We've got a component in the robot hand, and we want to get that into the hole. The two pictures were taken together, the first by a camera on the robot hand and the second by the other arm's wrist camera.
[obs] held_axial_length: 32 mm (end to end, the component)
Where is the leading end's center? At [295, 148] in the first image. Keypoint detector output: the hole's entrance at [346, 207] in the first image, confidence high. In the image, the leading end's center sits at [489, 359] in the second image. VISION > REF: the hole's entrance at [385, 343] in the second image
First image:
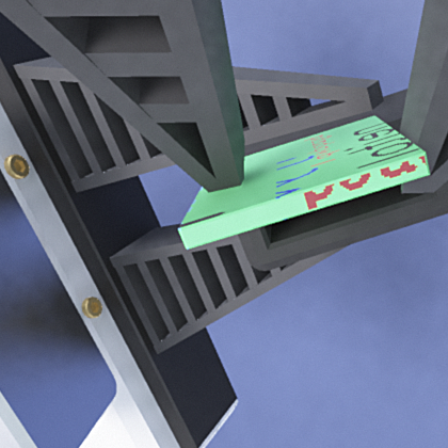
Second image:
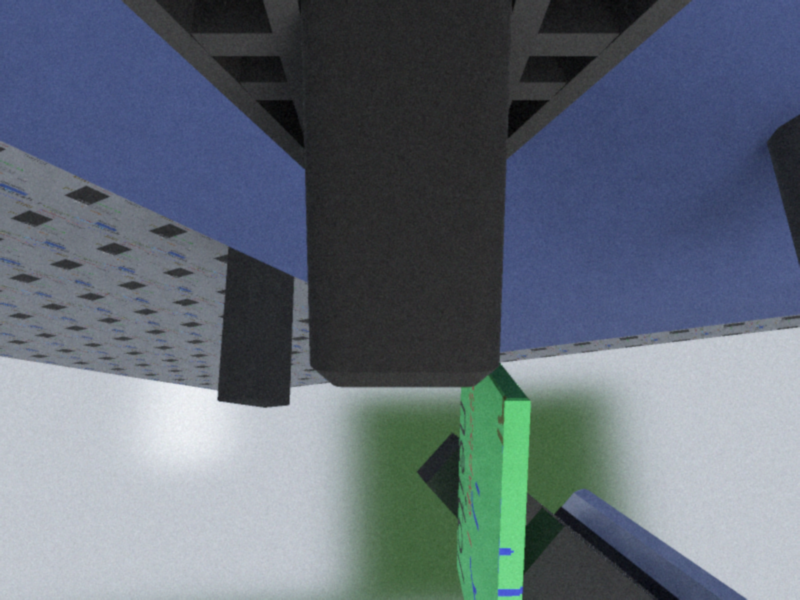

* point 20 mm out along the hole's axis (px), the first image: [364, 249]
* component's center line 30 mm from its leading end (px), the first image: [302, 197]
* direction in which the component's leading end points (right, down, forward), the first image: [-0.06, -0.43, 0.90]
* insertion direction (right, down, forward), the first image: [-0.06, -0.43, 0.90]
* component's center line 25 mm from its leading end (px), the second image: [482, 579]
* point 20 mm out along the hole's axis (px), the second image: [385, 509]
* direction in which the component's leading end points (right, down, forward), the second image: [0.00, -0.99, -0.16]
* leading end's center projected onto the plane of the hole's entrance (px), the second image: [489, 354]
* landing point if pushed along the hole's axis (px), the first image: [295, 148]
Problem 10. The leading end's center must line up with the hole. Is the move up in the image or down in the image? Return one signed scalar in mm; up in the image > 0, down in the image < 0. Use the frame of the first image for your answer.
-9
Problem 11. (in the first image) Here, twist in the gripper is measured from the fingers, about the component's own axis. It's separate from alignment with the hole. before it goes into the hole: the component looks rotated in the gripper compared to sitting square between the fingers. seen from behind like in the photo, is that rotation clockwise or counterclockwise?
counterclockwise
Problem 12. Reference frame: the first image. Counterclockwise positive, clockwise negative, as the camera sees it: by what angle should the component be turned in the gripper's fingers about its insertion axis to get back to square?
-16°
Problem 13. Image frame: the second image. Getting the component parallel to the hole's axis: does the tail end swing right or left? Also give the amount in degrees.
0 degrees
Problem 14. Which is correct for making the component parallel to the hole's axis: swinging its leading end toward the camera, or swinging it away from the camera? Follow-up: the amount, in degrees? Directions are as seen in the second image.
0 degrees
